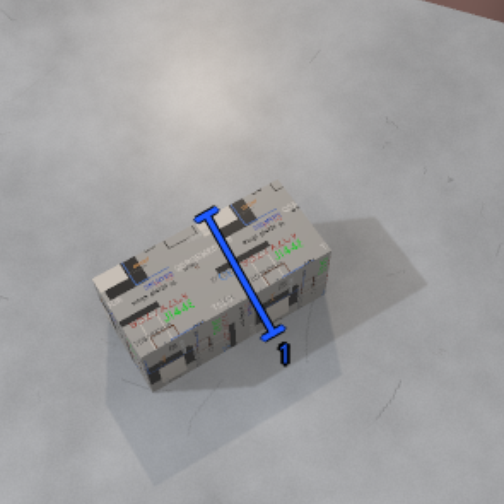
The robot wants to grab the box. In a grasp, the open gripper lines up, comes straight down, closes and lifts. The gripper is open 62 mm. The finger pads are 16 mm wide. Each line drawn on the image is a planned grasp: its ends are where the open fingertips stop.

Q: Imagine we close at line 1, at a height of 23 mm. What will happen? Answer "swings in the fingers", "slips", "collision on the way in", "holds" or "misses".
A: holds
